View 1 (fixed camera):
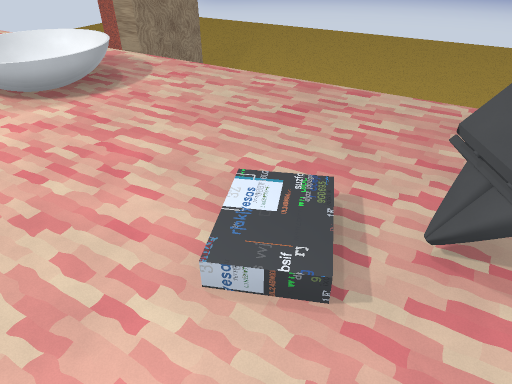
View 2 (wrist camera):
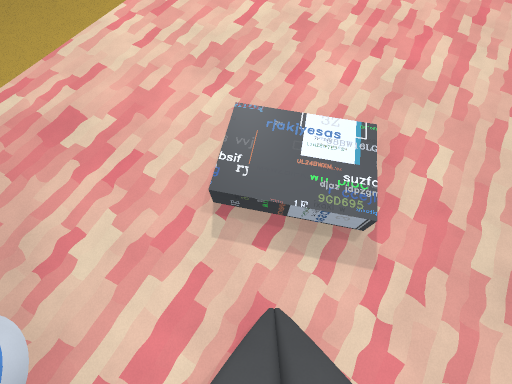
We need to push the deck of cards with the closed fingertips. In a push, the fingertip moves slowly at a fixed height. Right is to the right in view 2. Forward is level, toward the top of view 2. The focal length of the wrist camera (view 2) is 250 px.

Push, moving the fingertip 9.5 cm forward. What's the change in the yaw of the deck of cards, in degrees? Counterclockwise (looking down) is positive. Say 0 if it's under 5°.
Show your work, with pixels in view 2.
The push goes from [273, 311] to [268, 157].
In view 2, it goes mostly up.
The center of mass is at [296, 162].
The push's line passes left of the center of mass.
Pushing up, left of the center of mass, turns it clockwise.
Answer: -26

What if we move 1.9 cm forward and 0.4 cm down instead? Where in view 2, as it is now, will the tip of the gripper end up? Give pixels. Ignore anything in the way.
[272, 274]
